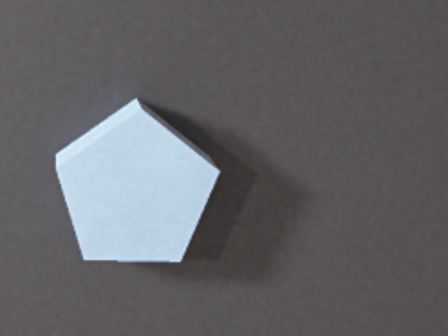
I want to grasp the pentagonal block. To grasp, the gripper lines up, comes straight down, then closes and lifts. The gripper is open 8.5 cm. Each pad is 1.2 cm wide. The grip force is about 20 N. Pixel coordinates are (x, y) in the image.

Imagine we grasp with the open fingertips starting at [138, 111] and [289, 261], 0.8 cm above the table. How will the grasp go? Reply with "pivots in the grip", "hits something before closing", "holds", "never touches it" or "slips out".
hits something before closing
